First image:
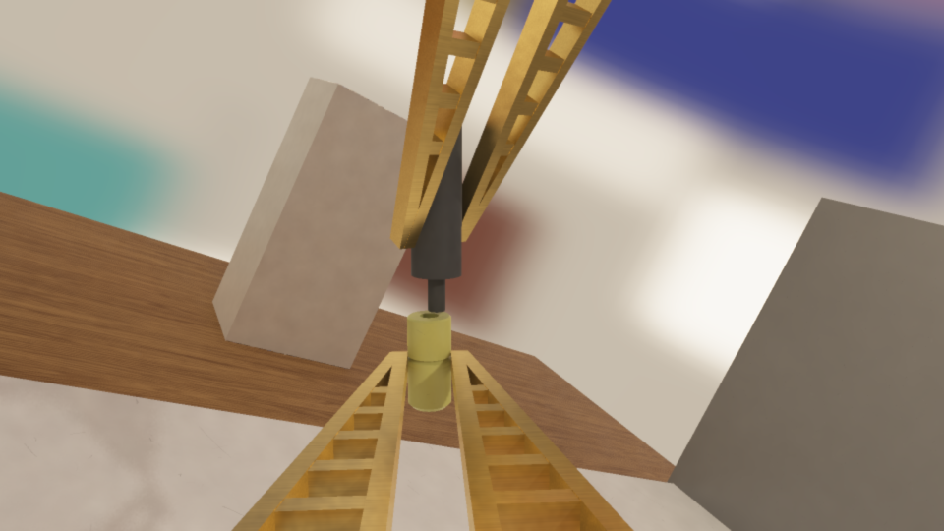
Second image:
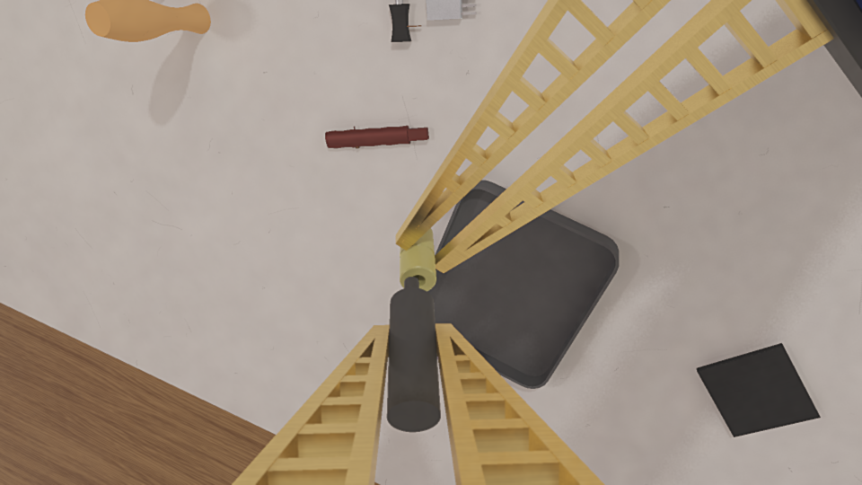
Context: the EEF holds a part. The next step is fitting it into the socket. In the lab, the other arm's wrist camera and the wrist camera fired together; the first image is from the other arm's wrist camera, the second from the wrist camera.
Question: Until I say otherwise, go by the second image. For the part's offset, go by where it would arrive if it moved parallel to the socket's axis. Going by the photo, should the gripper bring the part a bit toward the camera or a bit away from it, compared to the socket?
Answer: A bit away from the camera, 1 mm.
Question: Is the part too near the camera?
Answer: Yes
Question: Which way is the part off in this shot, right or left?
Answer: It's off to the left.
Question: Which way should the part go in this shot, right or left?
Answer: It should go right.
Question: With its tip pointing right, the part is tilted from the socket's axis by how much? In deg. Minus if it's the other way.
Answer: 0
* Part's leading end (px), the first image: (436, 310)
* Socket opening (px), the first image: (429, 315)
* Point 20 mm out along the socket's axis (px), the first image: (428, 237)
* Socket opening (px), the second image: (417, 280)
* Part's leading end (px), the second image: (411, 281)
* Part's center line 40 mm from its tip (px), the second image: (413, 393)
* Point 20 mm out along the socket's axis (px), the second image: (419, 329)
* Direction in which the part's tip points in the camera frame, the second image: [-0.03, -0.62, 0.78]
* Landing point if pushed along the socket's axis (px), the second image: (411, 279)
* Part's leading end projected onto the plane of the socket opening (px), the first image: (436, 314)
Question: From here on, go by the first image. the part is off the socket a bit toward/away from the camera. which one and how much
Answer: away, 1 mm
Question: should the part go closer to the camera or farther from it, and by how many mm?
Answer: closer to the camera, 1 mm
